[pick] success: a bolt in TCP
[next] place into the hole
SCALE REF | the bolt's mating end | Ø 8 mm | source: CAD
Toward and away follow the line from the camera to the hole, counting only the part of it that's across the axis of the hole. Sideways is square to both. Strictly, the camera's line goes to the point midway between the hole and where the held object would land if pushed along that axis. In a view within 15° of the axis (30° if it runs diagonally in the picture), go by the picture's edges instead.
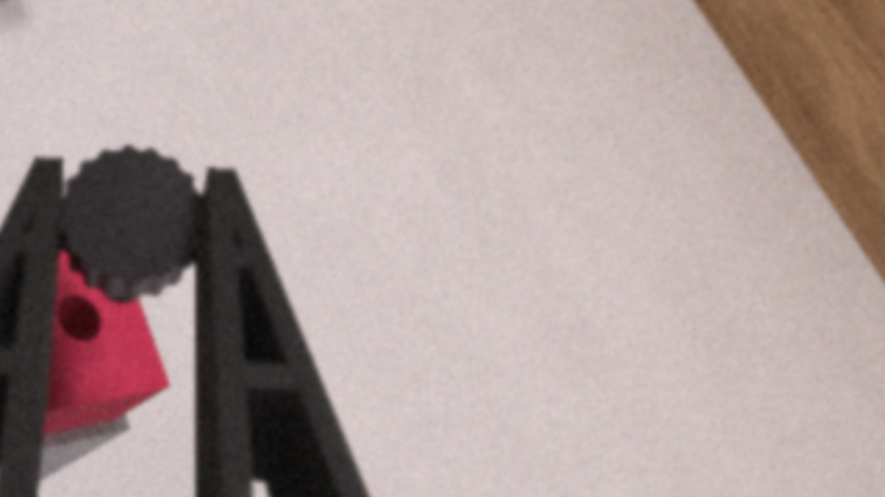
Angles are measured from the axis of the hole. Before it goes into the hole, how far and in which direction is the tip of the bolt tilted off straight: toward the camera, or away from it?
29° away from the camera
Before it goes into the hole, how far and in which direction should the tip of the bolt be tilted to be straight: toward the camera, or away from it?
29° toward the camera
